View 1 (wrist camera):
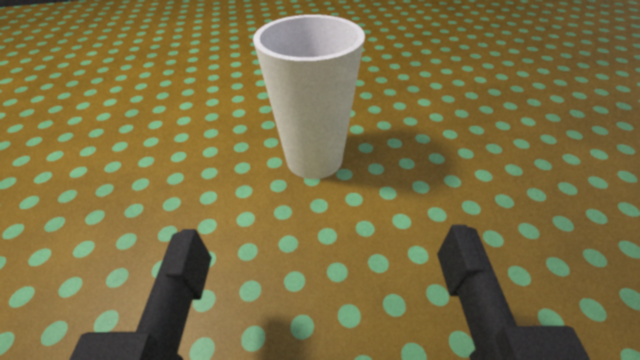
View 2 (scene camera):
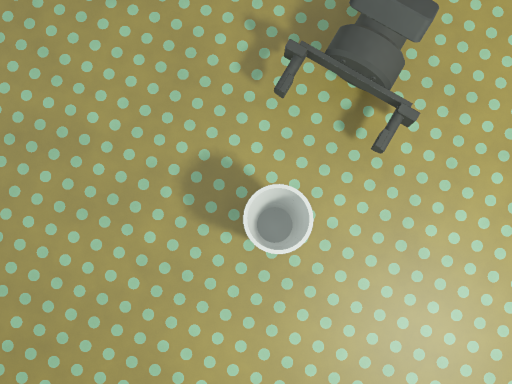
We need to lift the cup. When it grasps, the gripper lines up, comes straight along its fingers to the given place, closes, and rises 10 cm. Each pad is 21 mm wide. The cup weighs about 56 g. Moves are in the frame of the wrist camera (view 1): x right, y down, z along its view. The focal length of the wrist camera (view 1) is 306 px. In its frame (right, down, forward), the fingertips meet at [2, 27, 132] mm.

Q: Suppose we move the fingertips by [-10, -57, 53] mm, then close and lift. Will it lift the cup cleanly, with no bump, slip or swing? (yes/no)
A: no
